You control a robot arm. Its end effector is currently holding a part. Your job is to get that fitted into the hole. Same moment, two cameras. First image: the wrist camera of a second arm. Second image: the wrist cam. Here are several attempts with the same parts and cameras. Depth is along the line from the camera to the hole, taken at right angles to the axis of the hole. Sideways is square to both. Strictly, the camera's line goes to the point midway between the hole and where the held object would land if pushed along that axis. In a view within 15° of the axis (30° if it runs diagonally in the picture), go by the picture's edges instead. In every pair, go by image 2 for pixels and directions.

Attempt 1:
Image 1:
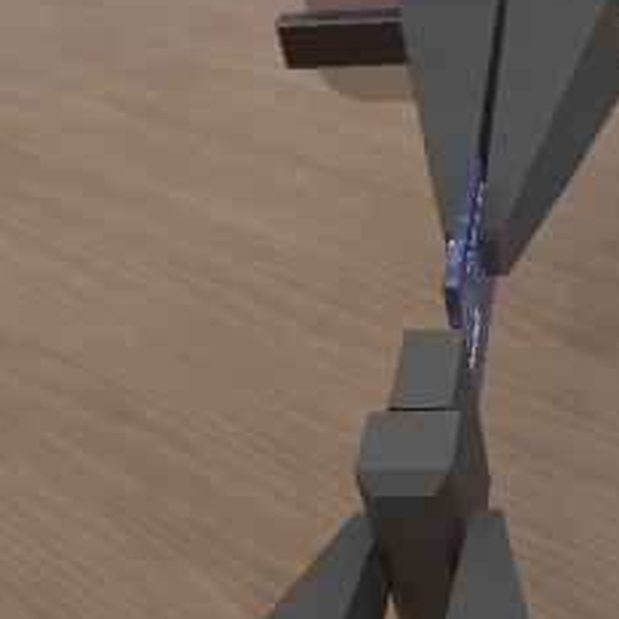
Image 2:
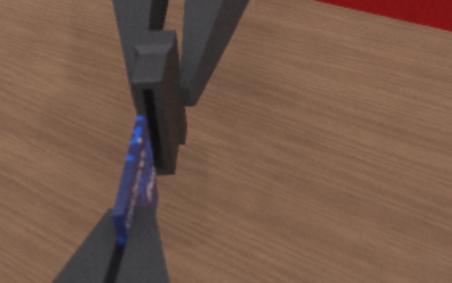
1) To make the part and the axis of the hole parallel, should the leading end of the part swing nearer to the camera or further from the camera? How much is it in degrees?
0.0°
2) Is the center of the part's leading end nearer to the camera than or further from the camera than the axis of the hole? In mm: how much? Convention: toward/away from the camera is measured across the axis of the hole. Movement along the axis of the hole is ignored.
0.0 mm
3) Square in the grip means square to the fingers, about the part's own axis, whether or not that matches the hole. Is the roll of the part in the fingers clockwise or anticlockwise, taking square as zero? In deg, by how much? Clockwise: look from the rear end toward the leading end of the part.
0.0°
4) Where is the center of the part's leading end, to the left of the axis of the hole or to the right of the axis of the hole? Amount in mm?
0.0 mm
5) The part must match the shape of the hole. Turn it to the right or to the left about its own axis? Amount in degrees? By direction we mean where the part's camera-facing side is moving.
0.0°
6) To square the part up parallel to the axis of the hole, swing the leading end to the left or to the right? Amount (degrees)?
0.0°
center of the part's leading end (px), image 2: (148, 157)
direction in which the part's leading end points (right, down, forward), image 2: [0.01, -0.50, 0.87]

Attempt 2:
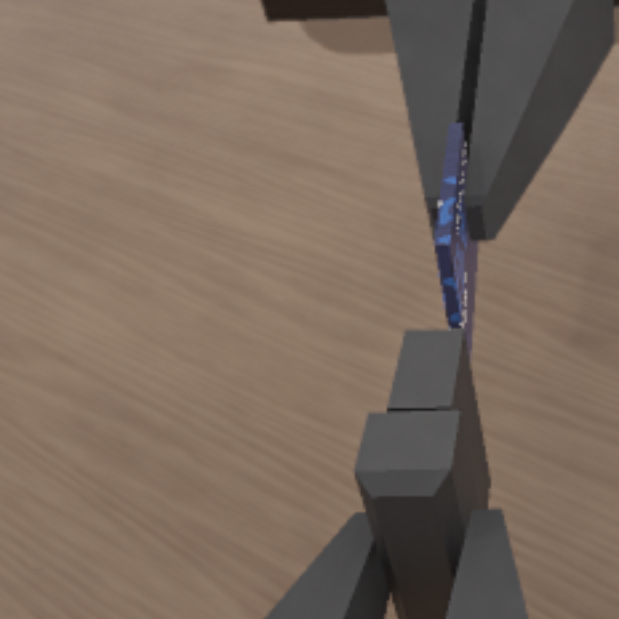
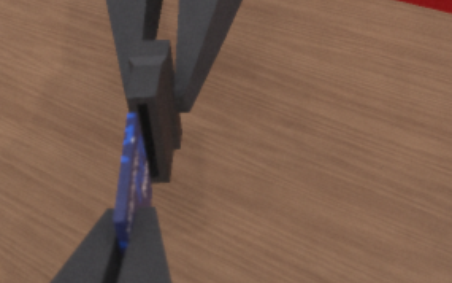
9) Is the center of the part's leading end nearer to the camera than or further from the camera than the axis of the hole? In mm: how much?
6.4 mm nearer
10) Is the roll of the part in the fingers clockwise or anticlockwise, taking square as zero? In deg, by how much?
0.8° anticlockwise
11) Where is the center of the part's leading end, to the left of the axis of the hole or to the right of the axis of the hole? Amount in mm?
1.5 mm left
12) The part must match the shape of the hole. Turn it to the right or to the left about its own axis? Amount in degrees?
0.8° right
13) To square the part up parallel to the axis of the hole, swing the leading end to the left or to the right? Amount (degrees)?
3.7° right
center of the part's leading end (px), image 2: (140, 153)
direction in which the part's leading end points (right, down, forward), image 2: [-0.06, -0.56, 0.83]

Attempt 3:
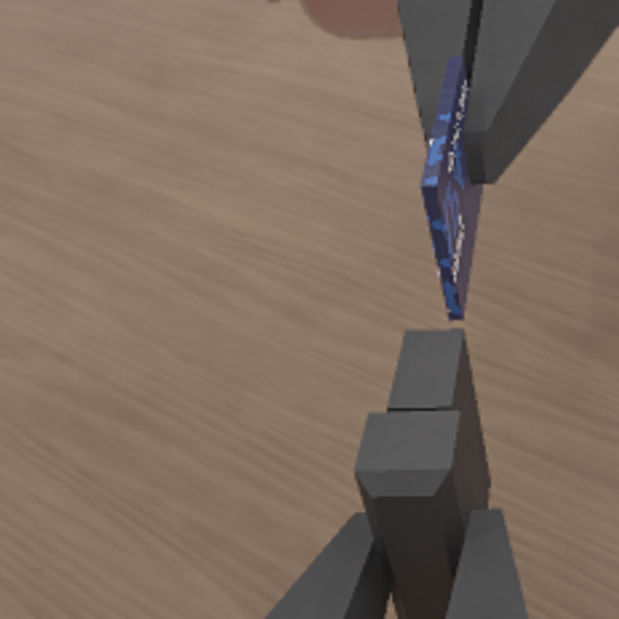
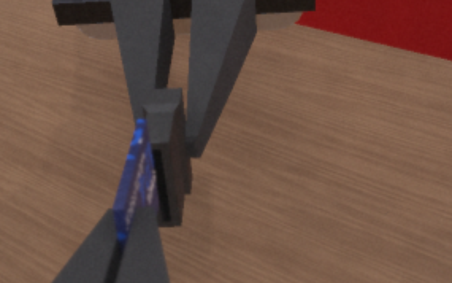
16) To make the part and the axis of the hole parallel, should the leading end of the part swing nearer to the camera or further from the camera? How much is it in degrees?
2.7° nearer
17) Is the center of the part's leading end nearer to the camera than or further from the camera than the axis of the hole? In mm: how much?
16.2 mm nearer
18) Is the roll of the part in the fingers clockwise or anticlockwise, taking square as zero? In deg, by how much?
0.0°
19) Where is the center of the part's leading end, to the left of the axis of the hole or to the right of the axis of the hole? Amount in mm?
4.3 mm left
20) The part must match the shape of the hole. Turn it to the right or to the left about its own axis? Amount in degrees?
0.3° left
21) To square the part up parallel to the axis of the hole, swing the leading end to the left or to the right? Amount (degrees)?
0.6° left
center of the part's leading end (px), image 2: (148, 162)
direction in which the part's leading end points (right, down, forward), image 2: [0.01, -0.44, 0.90]

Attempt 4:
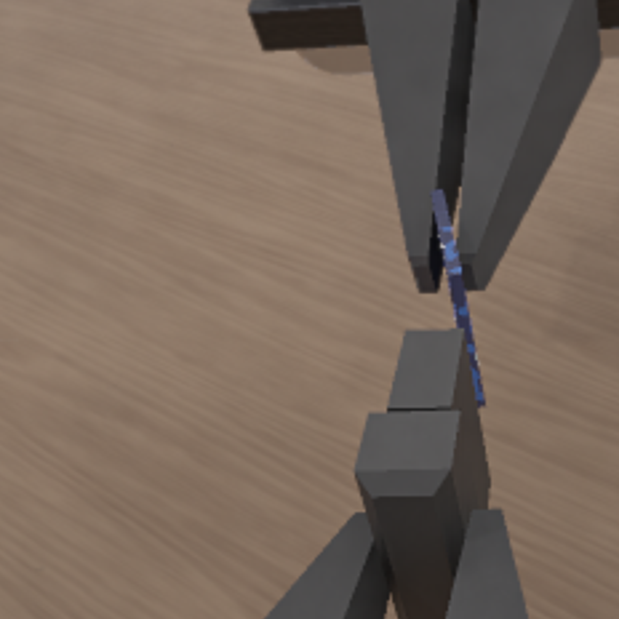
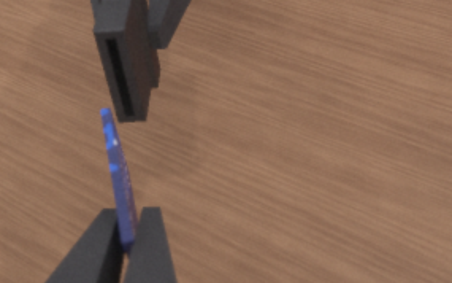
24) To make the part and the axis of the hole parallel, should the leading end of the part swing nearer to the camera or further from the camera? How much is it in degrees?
5.4° further
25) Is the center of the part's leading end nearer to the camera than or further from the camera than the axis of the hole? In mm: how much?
3.8 mm further
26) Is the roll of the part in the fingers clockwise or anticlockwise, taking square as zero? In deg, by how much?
1.4° clockwise
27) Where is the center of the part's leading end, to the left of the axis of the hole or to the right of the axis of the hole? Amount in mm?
1.6 mm right
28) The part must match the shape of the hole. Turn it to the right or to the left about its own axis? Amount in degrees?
1.6° left
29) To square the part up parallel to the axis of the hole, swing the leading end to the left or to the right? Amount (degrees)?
16.9° right
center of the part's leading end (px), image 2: (115, 140)
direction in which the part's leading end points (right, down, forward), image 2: [-0.26, -0.72, 0.64]

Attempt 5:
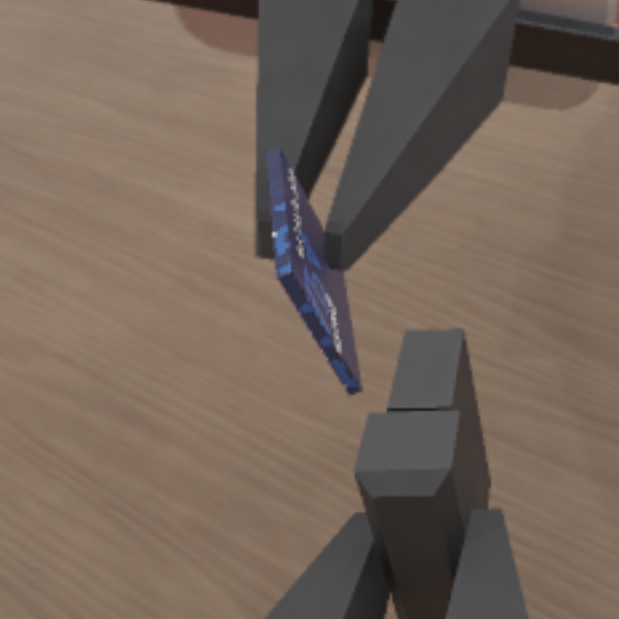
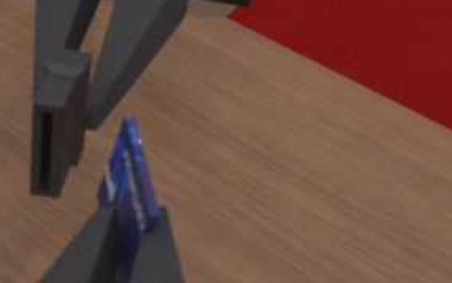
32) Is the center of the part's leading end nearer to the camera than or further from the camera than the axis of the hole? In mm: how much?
10.9 mm nearer
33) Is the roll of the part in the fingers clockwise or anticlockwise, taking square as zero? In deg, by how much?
26.0° clockwise
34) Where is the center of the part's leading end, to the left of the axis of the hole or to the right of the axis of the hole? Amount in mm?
15.5 mm right
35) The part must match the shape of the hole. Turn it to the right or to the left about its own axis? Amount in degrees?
11.2° left
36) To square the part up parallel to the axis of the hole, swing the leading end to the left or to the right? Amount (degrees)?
16.8° right
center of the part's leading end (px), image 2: (114, 156)
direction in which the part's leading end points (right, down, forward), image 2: [-0.28, -0.53, 0.80]

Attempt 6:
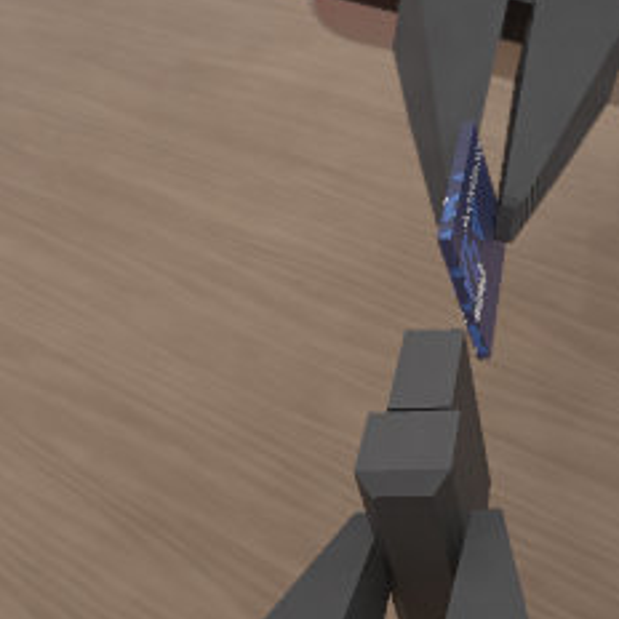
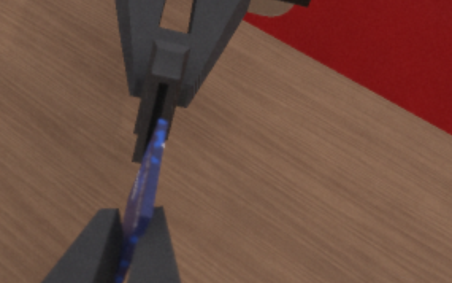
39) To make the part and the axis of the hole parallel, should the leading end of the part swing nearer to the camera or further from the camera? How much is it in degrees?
0.0°
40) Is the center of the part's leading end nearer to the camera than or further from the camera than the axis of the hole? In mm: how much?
2.1 mm nearer
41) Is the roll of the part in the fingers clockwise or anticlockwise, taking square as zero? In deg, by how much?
25.0° clockwise
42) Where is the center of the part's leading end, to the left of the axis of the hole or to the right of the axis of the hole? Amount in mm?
0.1 mm right
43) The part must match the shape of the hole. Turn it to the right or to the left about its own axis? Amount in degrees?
7.0° left
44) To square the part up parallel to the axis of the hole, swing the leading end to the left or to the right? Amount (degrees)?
0.0°
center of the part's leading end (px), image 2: (147, 159)
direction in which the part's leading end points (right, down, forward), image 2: [0.00, -0.48, 0.88]
